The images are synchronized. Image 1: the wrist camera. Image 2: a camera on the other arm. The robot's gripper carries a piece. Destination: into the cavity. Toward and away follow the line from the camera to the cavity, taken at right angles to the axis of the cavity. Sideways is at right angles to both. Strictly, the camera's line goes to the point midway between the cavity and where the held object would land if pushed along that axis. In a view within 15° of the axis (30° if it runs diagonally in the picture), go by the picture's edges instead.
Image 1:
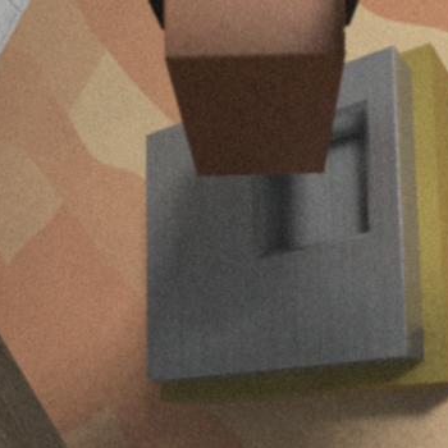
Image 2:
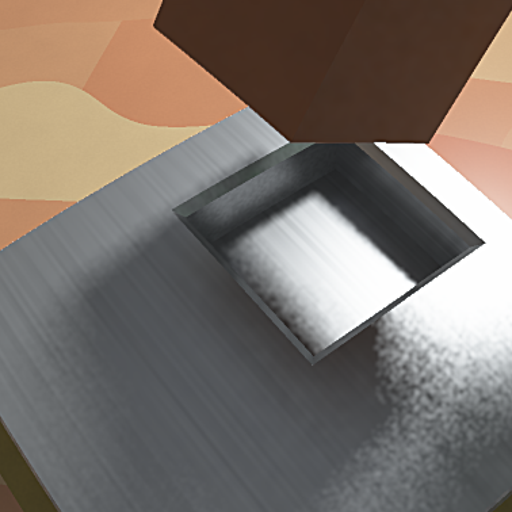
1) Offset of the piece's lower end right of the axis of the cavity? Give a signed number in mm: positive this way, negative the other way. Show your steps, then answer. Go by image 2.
Tip at [294, 84], cavity at [328, 223]
Gap along the axis ≈ 28.7 mm
Pushed straight in, it lands at [292, 191]
Its miss has a component of 37.6 px left
Scale that way ≈ 5.06 px/mm
Offset = 37.6 / 5.06 = 7.4 mm
So: -7.4
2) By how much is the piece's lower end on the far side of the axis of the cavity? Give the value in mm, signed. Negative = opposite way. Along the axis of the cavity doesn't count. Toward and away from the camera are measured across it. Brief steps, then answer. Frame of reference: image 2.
Image 2: tip at [294, 84], cavity at [328, 223]
Image 1: tip at [259, 115], cavity at [307, 183]
Let g be the gap along the axis, d the offset away from image 2's camera, and s the offset to the right in image 2
s ≈ -7.4 mm
In image 2 it looks 23.8 mm out along the axis: 0.62 g + 0.78 d + 0.03 s = 23.8
In image 1 it looks -7.9 mm across the axis (down is positive): -1.0 d - 0.01 s = -7.9
Solving: g = 28.7 mm, d = 8.0 mm
So: 8.0
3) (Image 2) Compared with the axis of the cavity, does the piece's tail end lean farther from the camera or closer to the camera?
Farther
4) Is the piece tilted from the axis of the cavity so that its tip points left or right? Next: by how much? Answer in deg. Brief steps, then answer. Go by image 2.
Tip at [294, 84]
10 mm back along its center line: [319, 34]
If it were straight, that would be at [295, 39]
The difference has a component of 23.8 px right
At about 6.14 px/mm, that's 23.8 / 6.14 = 3.9 mm
Its tail end leans asin(3.9 / 10) = 23° that way, so its tip points left
So: Left, 23°
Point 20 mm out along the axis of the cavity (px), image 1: [276, 161]
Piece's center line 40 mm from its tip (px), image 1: [255, 26]
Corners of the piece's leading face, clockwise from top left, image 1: [196, 57], [320, 54], [324, 173], [197, 176]
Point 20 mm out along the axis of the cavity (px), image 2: [334, 153]
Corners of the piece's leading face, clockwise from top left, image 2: [151, 27], [297, 43], [427, 145], [289, 144]
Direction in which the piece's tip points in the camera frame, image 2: [-0.42, 0.65, 0.64]
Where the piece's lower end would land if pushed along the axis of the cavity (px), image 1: [306, 151]
